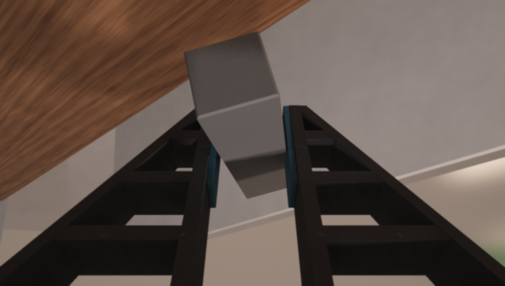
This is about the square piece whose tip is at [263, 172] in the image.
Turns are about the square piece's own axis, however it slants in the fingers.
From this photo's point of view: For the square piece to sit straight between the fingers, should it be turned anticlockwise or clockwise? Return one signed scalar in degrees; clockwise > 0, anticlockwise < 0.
14
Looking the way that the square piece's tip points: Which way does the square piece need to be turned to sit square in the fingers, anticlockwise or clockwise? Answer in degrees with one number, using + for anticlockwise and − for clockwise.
-14
